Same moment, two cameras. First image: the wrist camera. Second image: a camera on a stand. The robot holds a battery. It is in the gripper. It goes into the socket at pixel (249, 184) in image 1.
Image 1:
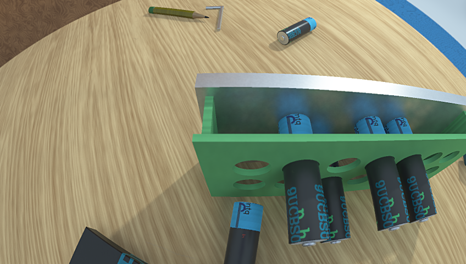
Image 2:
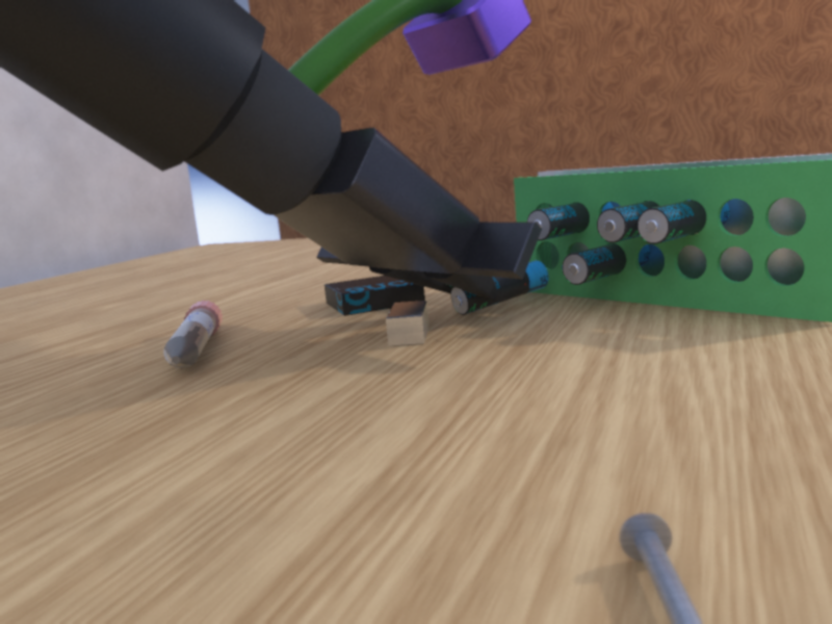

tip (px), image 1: (248, 204)
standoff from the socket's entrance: 7.2 mm
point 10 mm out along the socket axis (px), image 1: (249, 206)
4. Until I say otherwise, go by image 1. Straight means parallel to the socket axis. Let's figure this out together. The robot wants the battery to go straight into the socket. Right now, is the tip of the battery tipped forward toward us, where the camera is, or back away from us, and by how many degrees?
Forward toward us, 5 degrees.
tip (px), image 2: (539, 274)
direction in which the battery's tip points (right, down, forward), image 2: [0.83, -0.28, 0.49]
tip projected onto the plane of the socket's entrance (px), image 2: (548, 271)
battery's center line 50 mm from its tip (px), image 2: (459, 300)
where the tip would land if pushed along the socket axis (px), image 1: (248, 190)
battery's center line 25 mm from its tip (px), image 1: (240, 255)
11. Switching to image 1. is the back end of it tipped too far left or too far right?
left
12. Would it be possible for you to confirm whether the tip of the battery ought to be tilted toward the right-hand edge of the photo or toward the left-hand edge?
It ought to be tilted toward the left-hand edge.
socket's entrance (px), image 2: (547, 255)
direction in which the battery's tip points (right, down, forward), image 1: [0.16, -0.88, 0.45]
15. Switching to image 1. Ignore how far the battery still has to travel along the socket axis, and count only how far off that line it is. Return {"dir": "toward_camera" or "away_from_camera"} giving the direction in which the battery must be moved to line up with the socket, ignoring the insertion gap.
{"dir": "toward_camera"}
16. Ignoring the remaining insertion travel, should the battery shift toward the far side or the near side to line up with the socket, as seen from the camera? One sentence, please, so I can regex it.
It should shift toward the near side.
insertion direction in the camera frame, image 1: [0.00, -0.85, 0.53]
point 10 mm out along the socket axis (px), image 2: (534, 258)
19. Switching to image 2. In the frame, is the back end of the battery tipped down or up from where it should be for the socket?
down
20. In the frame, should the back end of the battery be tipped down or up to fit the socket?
up
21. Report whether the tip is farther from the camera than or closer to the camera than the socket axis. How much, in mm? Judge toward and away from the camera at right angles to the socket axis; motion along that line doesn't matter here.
farther, 1.9 mm
